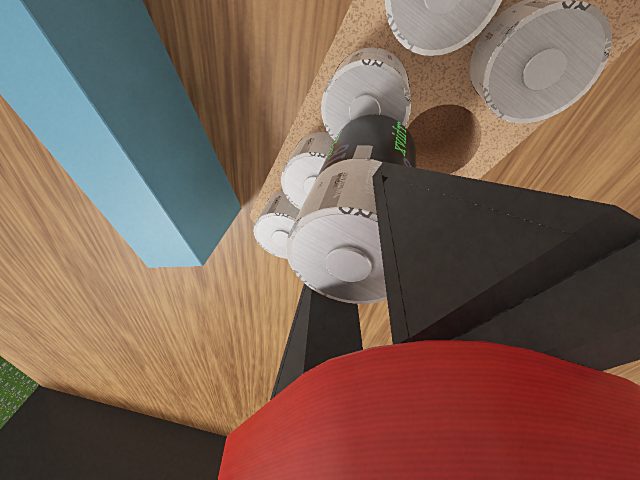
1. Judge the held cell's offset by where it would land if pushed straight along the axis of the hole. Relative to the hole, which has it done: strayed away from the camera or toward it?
toward
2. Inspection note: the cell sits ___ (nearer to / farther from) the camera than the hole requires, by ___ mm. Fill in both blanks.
Nearer to, 10.2 mm
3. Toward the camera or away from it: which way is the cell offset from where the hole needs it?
Toward
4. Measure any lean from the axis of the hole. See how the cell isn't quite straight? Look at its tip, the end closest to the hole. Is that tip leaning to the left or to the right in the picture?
Right
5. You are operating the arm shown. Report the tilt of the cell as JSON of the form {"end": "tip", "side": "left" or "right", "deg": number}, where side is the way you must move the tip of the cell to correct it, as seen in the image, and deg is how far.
{"end": "tip", "side": "left", "deg": 2}
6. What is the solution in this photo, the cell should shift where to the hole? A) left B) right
B
